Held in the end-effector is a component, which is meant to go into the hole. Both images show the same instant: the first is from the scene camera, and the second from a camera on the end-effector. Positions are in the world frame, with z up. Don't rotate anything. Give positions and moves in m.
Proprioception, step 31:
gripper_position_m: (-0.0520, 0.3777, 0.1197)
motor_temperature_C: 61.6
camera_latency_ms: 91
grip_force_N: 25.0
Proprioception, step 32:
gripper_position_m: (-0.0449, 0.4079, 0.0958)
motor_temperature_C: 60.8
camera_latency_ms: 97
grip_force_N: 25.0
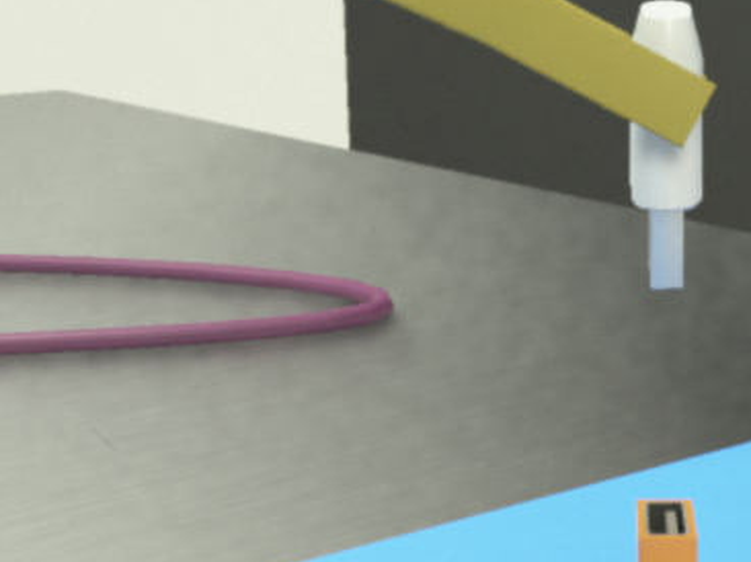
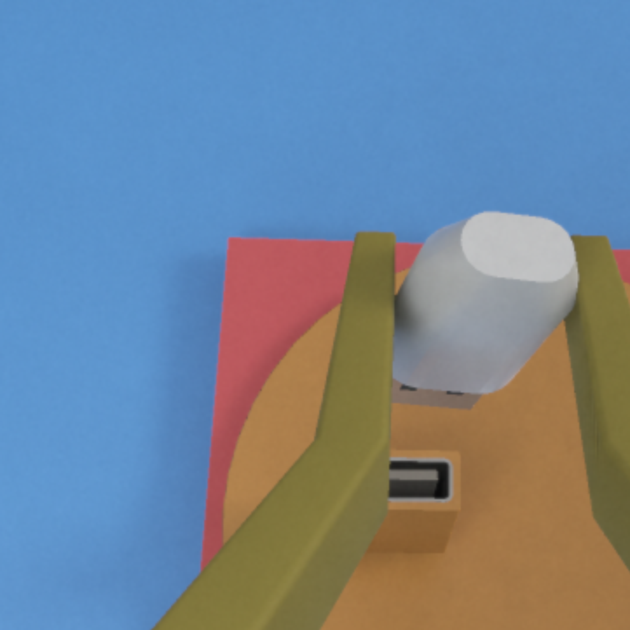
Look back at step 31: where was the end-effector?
(-0.0520, 0.3777, 0.1197)
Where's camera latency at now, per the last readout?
97 ms
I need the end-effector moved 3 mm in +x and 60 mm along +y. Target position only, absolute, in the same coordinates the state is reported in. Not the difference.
(-0.0419, 0.4679, 0.0958)
